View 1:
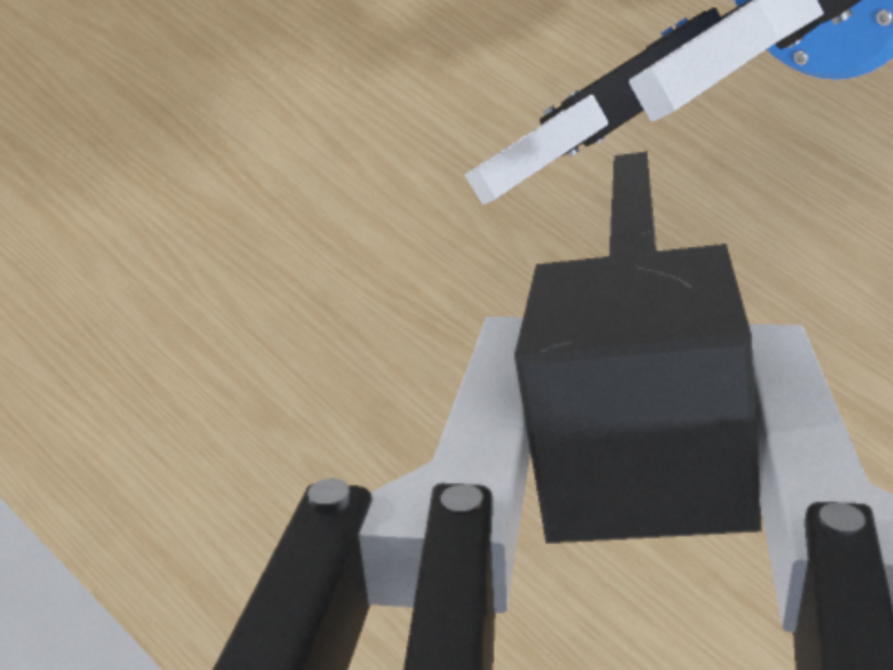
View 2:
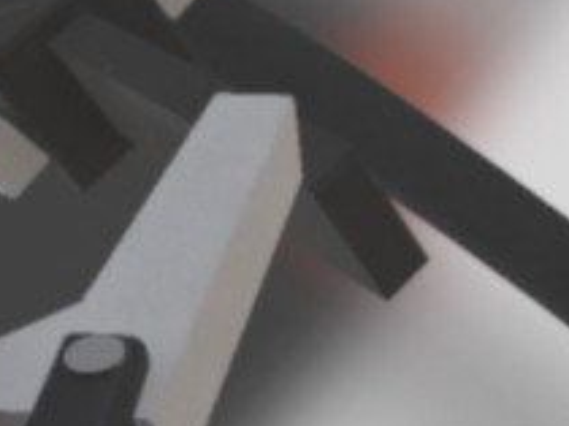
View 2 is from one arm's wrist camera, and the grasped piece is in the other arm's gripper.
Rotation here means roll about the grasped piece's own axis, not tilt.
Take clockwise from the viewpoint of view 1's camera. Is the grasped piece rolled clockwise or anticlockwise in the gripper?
Anticlockwise
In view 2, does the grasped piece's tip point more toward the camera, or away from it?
Toward
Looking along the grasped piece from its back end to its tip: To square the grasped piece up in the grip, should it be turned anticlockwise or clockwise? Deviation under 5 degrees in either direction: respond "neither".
Clockwise
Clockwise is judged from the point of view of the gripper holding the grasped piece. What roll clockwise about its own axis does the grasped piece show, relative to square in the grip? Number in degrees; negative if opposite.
-8
